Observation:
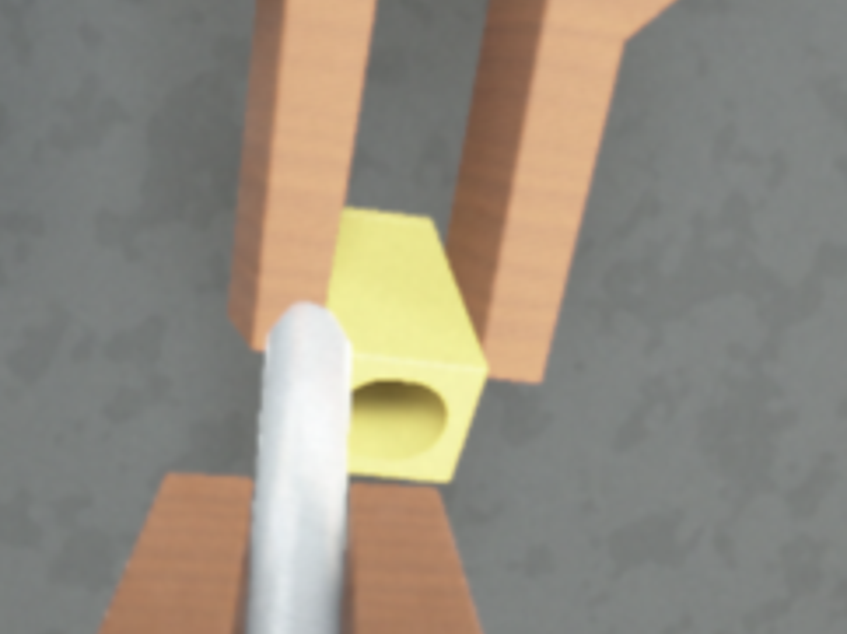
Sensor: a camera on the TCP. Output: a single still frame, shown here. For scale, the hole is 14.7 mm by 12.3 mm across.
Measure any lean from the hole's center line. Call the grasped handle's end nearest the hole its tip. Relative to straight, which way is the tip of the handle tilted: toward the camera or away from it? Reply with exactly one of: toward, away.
toward
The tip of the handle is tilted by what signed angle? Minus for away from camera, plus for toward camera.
+13°
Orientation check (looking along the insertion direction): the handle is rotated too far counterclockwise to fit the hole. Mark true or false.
False
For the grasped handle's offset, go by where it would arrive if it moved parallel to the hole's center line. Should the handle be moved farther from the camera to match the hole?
Yes
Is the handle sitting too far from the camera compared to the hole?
No
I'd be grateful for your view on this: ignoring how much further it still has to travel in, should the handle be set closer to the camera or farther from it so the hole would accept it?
farther
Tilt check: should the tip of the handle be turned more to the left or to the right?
left
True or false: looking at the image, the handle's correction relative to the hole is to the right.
True
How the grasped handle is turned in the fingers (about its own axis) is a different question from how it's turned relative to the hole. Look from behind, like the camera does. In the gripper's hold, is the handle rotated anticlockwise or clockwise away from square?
It's rotated clockwise by 23 degrees.
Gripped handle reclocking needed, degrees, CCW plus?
+23°
